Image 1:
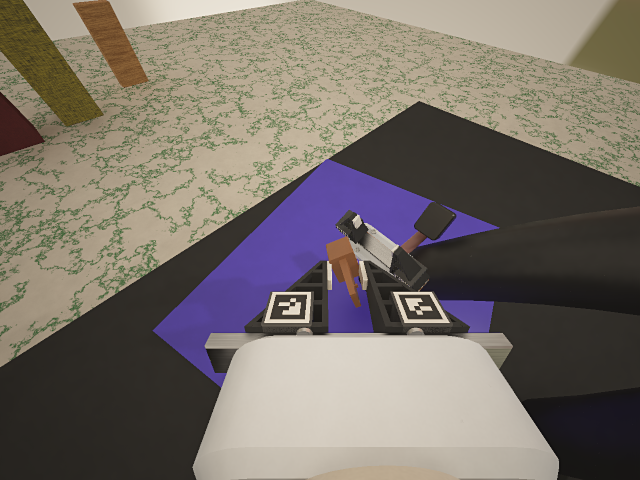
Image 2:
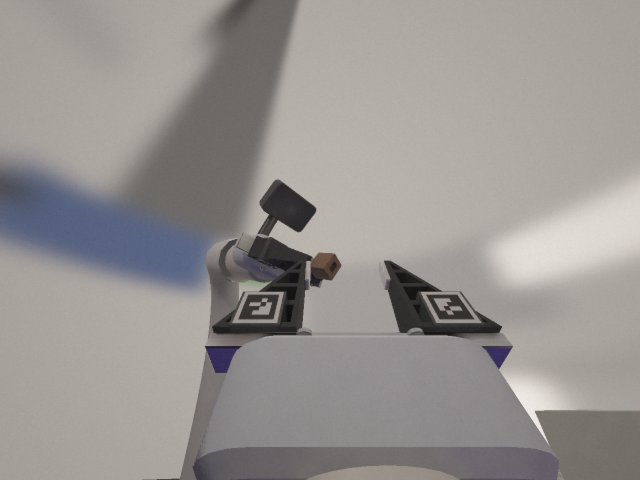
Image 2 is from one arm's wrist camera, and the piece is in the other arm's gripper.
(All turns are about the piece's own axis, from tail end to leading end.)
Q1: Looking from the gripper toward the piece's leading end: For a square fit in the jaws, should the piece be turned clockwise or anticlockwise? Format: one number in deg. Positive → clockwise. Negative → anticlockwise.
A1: 22
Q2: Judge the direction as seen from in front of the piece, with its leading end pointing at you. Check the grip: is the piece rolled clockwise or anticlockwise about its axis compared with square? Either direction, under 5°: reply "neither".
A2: clockwise
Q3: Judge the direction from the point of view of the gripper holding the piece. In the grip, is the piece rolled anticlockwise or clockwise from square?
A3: anticlockwise
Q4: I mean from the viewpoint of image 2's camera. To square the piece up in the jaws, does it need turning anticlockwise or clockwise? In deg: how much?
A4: anticlockwise, 22°
